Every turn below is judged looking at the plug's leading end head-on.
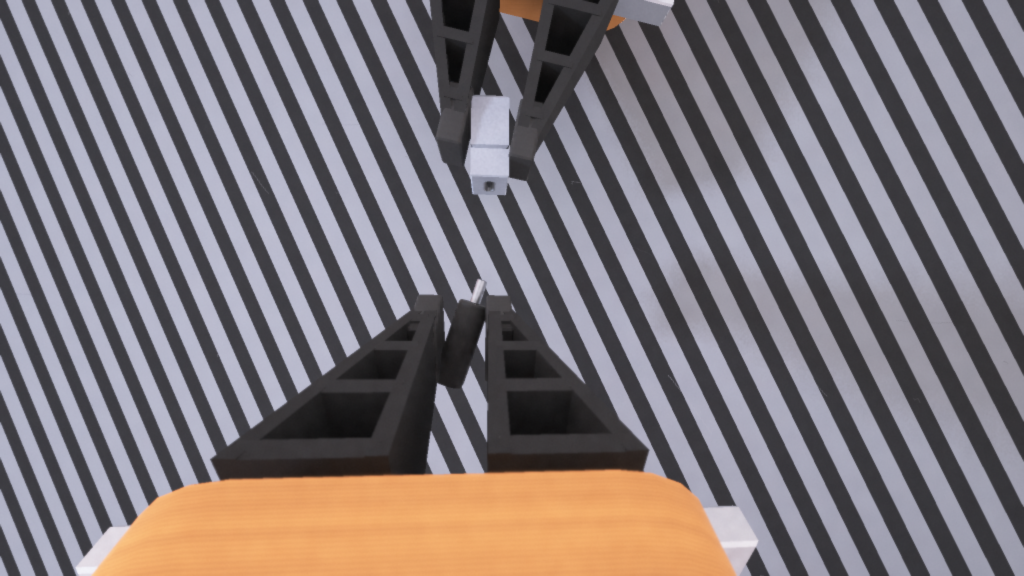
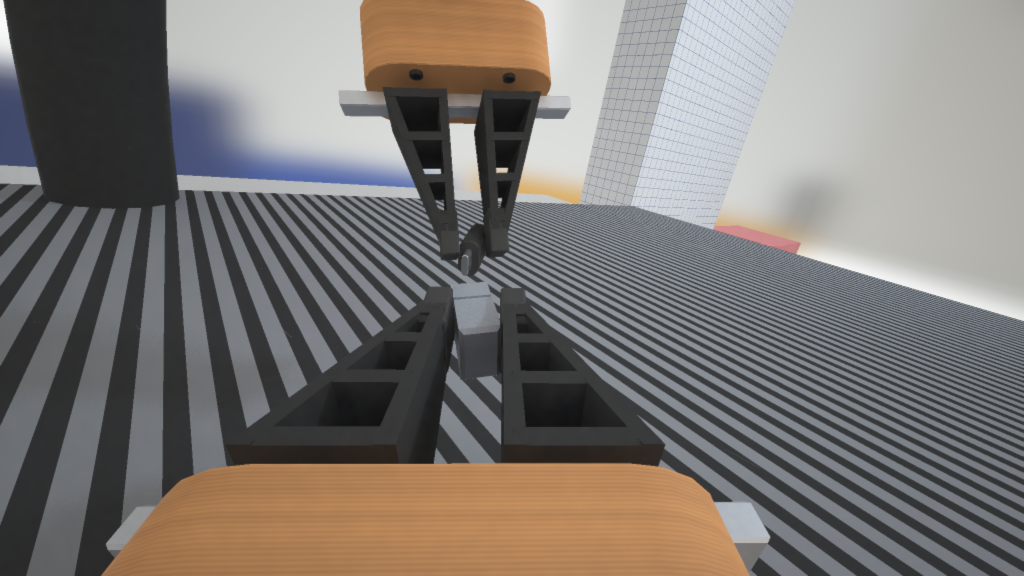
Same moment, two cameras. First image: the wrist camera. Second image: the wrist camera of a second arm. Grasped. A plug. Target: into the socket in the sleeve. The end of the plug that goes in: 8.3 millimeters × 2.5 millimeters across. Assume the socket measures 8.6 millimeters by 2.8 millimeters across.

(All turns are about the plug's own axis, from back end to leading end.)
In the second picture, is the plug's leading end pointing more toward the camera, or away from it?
Toward
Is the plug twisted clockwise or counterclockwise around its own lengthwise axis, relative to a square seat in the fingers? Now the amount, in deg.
4 deg clockwise
